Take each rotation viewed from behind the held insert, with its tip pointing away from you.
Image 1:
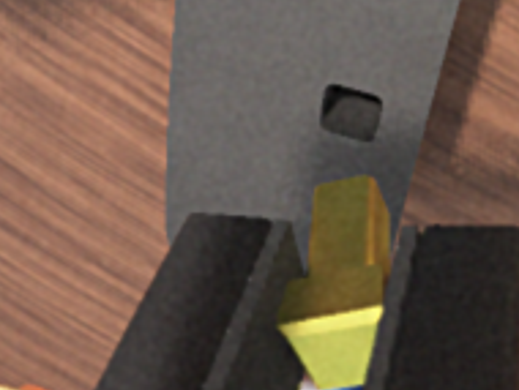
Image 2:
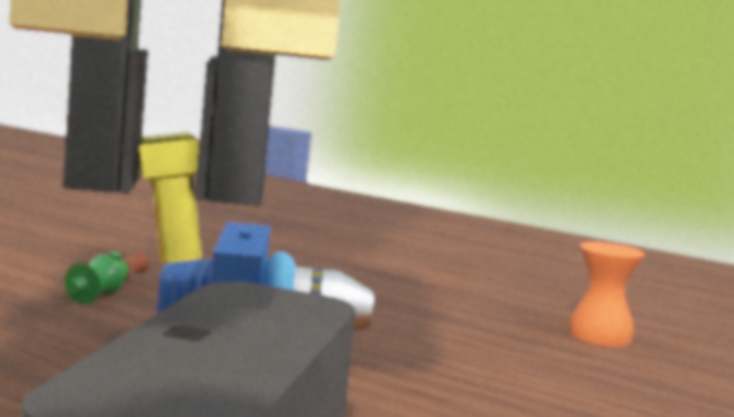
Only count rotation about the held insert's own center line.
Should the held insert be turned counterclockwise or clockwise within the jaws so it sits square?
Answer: Clockwise
